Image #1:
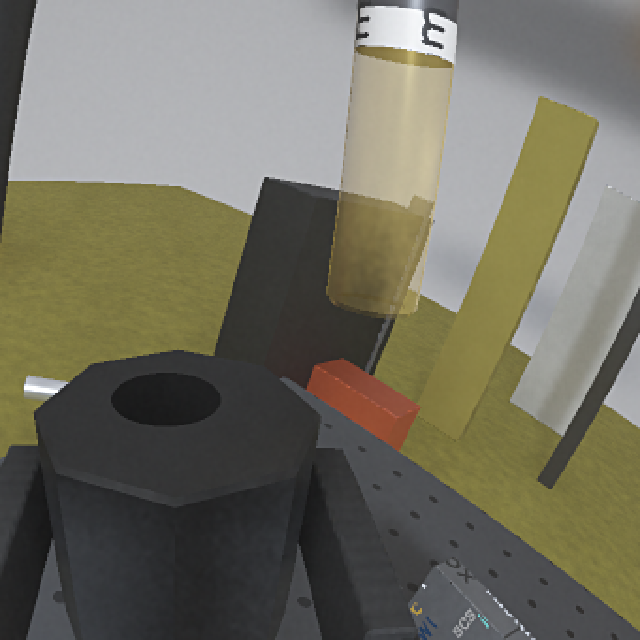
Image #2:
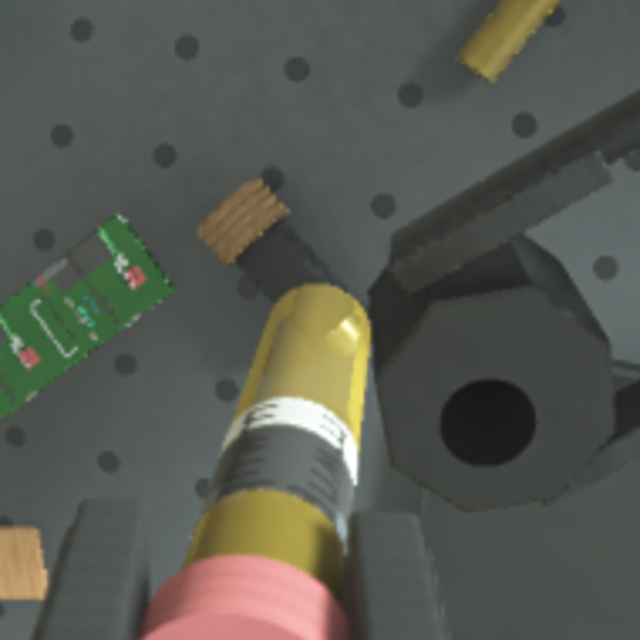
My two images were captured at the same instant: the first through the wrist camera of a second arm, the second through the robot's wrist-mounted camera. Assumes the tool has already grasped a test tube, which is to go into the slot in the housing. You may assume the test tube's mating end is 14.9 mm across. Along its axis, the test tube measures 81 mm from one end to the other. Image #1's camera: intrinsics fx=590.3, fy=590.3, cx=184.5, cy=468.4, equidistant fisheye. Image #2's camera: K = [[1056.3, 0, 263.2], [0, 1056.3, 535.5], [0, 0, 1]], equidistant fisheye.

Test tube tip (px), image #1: (370, 305)
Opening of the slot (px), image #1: (166, 397)
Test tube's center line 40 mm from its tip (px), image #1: (403, 57)
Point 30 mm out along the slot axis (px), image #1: (166, 192)
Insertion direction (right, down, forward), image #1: [-0.02, 0.81, 0.59]
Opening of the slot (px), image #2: (488, 423)
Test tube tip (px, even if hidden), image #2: (319, 330)
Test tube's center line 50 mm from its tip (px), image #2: (279, 503)
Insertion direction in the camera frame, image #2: [0.07, -0.53, 0.84]
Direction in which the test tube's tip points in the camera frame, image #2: [0.13, -0.53, 0.84]
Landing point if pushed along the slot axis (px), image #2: (320, 303)
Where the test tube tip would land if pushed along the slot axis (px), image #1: (359, 369)

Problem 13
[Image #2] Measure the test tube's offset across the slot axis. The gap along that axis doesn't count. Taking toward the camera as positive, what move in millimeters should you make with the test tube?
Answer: -25 mm

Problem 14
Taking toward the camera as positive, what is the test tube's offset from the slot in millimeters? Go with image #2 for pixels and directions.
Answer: 25 mm

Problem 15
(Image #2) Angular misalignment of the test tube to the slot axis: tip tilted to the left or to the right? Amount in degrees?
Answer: Right, 4 degrees

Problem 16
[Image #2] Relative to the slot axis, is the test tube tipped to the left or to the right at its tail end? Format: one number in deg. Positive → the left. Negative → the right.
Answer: +4
